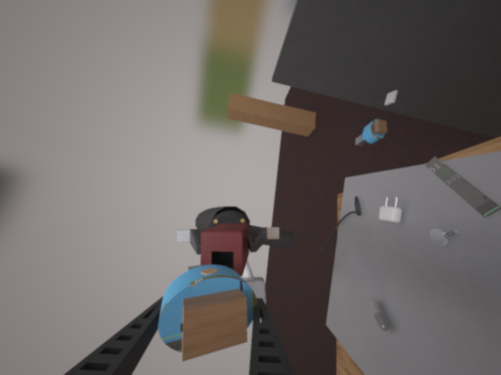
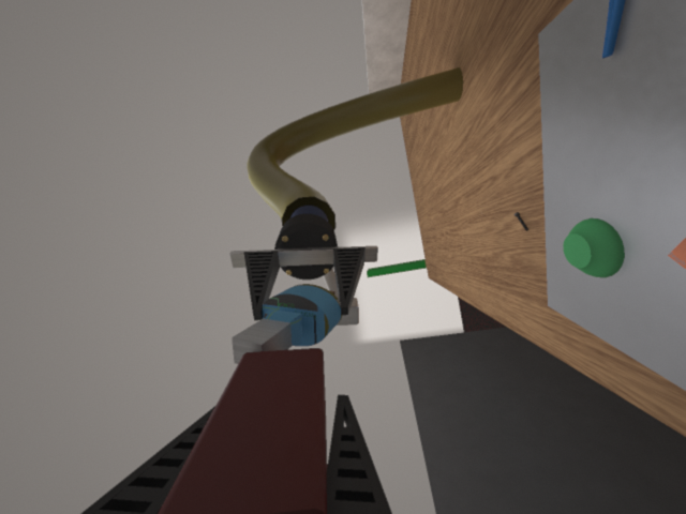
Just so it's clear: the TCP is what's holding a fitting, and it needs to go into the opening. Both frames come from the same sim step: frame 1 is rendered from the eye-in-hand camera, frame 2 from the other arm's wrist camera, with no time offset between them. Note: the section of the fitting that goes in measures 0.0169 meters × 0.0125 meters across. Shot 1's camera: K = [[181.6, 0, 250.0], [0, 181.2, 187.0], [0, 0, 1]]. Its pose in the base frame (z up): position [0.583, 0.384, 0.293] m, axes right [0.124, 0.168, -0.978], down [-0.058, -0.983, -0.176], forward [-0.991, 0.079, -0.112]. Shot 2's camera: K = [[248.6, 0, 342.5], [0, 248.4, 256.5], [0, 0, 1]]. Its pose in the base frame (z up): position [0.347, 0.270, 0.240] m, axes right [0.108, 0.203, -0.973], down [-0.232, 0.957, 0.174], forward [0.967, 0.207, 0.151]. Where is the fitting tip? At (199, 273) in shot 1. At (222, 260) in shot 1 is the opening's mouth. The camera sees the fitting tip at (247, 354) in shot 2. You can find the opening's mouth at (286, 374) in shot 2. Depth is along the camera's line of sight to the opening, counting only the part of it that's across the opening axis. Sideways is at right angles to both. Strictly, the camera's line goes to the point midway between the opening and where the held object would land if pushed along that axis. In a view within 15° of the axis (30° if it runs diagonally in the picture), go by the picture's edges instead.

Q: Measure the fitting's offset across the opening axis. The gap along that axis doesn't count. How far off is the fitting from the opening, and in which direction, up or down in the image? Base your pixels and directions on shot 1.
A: 9.0 mm down

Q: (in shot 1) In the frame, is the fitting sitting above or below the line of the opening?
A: Below

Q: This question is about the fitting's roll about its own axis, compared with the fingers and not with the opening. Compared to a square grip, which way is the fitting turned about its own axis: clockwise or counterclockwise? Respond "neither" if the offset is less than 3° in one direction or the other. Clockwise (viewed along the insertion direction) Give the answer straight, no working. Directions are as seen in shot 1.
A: neither

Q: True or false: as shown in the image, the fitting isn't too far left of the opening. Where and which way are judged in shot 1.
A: False

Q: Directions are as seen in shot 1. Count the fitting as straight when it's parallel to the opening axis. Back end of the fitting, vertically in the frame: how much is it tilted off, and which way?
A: 2°, up

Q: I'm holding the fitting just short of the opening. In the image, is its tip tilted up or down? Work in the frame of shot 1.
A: Down

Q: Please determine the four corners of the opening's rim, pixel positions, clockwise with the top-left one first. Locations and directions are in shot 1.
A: (211, 251), (233, 251), (233, 269), (211, 268)

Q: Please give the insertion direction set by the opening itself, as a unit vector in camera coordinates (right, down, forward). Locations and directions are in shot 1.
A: [0.07, 0.09, 0.99]

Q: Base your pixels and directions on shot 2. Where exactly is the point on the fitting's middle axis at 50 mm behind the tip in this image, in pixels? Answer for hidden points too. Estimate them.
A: (304, 312)

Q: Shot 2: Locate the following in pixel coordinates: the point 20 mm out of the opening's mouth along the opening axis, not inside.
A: (292, 349)

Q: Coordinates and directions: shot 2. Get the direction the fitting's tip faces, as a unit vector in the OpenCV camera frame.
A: [-0.35, 0.16, -0.92]

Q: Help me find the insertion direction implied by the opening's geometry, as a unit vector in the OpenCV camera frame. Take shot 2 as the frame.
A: [0.08, 0.19, -0.98]

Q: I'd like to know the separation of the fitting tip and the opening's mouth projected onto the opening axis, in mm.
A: 3.8 mm

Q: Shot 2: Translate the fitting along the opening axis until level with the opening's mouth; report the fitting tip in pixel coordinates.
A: (244, 359)

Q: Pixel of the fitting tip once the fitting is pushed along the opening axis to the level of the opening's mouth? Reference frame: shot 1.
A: (201, 271)
